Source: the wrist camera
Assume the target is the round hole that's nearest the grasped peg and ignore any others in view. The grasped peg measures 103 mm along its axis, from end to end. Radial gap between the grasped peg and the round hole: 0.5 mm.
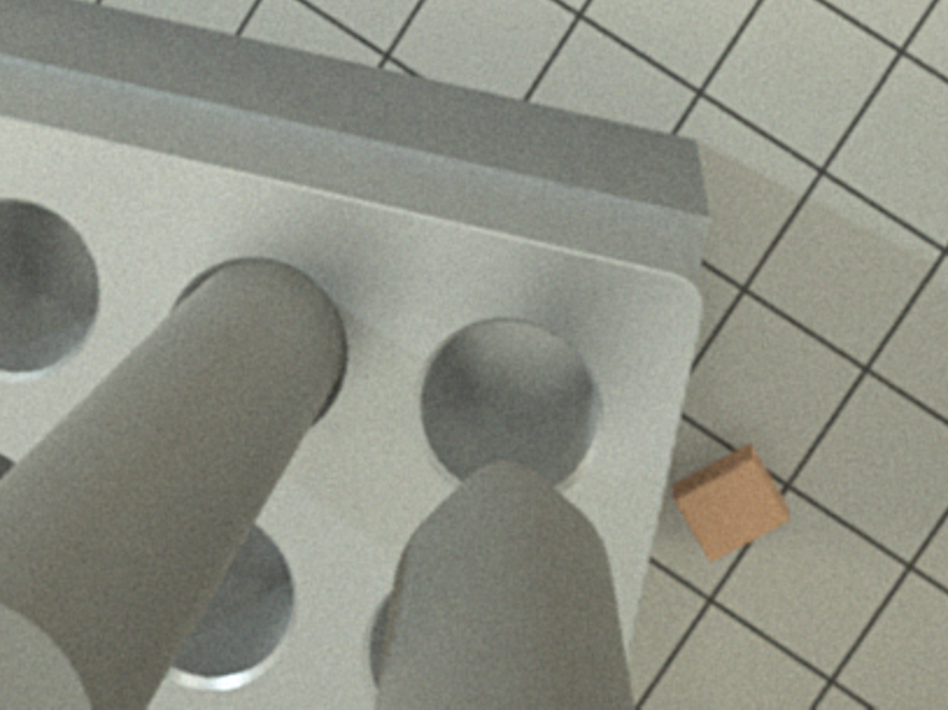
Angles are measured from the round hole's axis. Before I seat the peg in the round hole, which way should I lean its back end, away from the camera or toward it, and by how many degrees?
Away from the camera, by 4 degrees.
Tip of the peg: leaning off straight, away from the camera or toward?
Away
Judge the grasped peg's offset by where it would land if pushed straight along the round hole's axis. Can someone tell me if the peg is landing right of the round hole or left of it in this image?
It's landing right of it.
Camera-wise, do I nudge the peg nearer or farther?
nearer
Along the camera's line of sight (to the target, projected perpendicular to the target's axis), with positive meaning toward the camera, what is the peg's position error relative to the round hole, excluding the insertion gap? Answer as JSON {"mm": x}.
{"mm": -4.5}
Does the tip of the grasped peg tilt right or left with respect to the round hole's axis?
left
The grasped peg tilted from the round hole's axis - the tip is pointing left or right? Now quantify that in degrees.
8 degrees left
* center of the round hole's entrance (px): (507, 412)
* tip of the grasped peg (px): (502, 509)
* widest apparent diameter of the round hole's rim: 182 px
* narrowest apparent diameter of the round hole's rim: 173 px
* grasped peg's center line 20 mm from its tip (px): (503, 600)
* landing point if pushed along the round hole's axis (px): (516, 441)
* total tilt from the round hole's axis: 9 degrees
